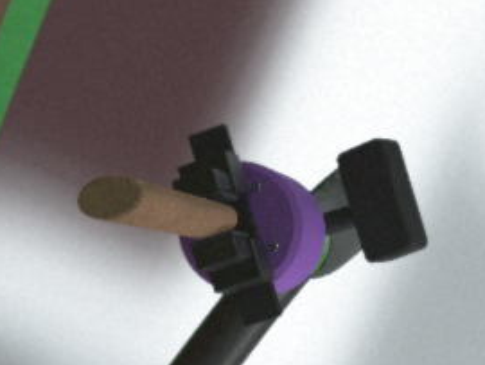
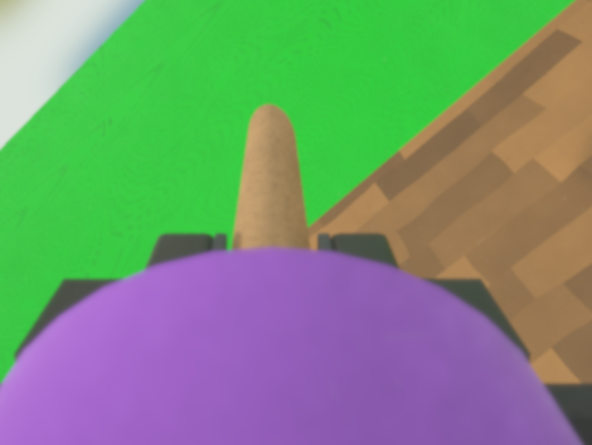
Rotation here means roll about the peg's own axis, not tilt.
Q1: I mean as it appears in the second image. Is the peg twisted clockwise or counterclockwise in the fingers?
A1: counterclockwise
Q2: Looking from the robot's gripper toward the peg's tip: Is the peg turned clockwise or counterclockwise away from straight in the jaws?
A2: counterclockwise
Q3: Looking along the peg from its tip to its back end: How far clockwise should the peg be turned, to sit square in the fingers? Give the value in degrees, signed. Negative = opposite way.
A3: -8.3
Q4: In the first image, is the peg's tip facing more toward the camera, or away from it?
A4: toward
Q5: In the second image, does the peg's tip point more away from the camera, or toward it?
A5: away
